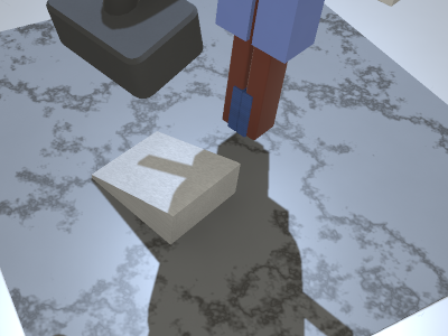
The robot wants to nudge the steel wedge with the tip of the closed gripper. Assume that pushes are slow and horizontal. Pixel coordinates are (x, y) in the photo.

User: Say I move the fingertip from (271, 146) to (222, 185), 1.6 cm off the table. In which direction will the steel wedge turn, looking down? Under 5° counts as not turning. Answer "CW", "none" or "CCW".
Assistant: CW

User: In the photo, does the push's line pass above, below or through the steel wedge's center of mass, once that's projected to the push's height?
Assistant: Below it

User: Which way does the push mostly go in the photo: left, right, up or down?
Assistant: left
